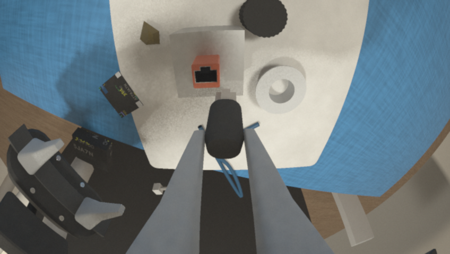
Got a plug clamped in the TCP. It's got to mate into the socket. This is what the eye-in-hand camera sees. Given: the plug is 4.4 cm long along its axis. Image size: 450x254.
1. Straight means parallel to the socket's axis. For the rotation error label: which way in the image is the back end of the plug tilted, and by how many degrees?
Left, 3°
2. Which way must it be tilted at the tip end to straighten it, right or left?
left
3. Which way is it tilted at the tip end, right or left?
right
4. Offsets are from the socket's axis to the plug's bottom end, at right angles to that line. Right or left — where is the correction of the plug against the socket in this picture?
Left
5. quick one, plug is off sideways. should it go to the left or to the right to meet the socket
to the left
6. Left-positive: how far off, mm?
-12.4 mm
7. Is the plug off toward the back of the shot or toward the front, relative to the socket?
Toward the back
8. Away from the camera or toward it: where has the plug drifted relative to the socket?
Away from it
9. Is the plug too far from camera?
Yes
